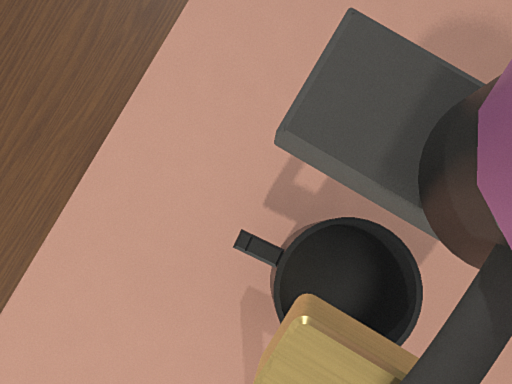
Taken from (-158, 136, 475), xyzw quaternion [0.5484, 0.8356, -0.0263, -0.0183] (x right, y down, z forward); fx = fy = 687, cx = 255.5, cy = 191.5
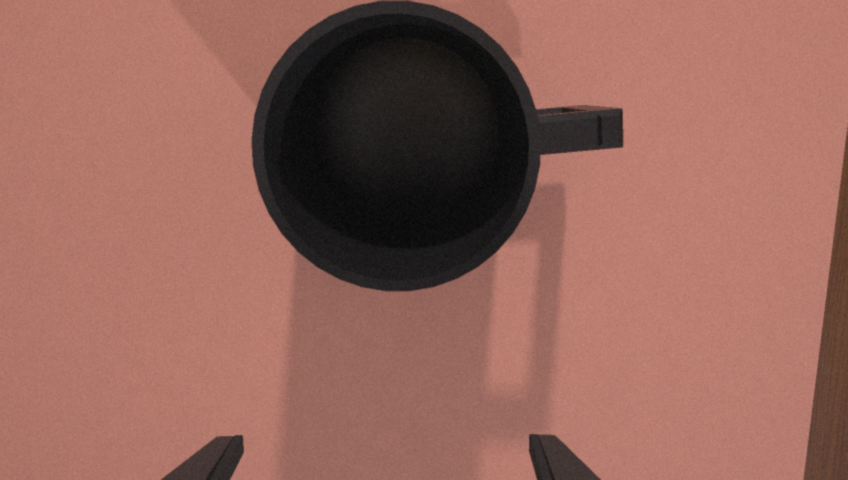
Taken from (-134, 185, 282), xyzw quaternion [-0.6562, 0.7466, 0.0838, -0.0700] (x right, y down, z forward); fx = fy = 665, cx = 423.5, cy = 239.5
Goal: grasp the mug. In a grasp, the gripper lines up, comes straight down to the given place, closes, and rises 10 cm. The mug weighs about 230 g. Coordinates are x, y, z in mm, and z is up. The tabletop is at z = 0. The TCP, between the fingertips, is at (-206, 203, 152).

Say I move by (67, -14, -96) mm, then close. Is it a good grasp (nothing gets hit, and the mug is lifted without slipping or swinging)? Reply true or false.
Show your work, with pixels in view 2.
Open fingertips: (324, 107) and (507, 106)
Their height above the table: 56 mm
Way in: a finger hits the mug at (525, 102).
Answer: false

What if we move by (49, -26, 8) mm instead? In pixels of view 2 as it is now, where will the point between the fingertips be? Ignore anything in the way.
(484, 208)

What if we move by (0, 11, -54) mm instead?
(361, 352)

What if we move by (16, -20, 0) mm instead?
(470, 361)

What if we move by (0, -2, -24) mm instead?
(400, 392)
